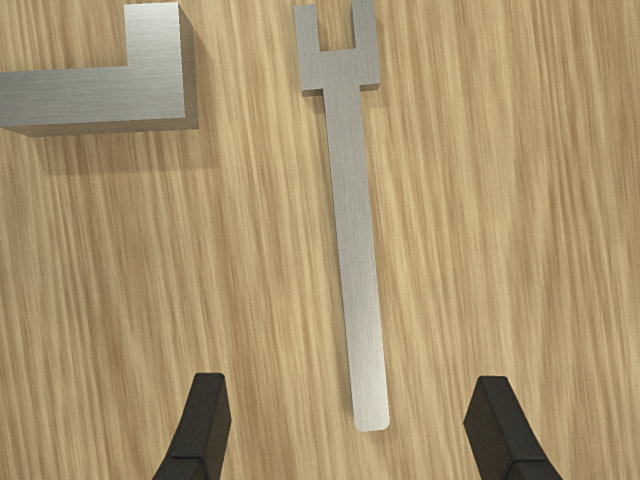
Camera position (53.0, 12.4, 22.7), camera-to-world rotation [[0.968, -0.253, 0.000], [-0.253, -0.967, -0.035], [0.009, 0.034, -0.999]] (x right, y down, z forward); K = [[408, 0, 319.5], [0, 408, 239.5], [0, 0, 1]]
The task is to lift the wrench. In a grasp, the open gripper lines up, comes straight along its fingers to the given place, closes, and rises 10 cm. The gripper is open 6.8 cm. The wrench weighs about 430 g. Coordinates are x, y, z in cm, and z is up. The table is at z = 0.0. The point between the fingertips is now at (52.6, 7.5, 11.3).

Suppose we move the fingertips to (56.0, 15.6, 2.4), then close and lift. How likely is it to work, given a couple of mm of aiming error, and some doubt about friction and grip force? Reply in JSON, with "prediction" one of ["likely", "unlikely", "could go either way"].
{"prediction": "unlikely"}

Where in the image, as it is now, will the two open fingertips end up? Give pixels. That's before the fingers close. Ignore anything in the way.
(291, 148) and (428, 150)
